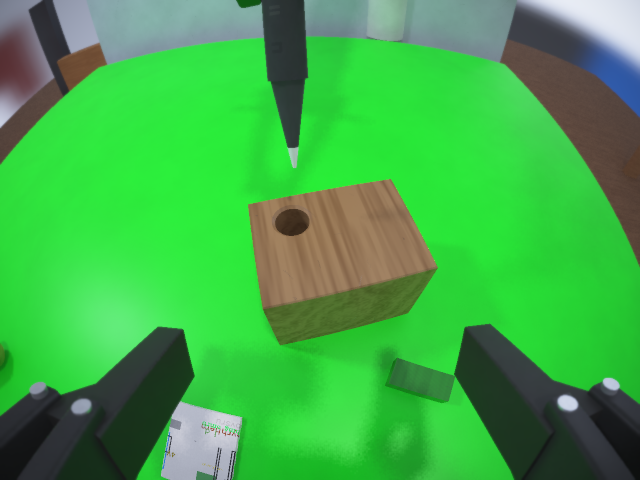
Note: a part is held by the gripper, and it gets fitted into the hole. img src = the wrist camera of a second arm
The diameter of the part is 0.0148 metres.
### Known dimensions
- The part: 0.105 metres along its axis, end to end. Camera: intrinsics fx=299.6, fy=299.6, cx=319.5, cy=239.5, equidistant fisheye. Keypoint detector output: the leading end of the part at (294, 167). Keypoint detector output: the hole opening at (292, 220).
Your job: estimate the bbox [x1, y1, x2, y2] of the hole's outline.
[274, 207, 309, 234]
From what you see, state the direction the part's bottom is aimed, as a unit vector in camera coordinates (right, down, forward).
[0.04, 0.82, 0.57]
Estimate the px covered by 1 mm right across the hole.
2.2
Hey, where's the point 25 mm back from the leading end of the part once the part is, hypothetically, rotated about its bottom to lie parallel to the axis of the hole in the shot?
(290, 113)
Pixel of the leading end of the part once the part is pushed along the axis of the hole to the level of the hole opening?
(298, 209)
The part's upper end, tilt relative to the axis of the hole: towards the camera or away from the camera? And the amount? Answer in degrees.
20° away
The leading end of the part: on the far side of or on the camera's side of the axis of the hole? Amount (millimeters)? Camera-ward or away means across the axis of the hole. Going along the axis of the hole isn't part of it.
6 mm to the far side
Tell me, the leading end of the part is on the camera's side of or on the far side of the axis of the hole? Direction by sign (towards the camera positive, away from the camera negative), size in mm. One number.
-6
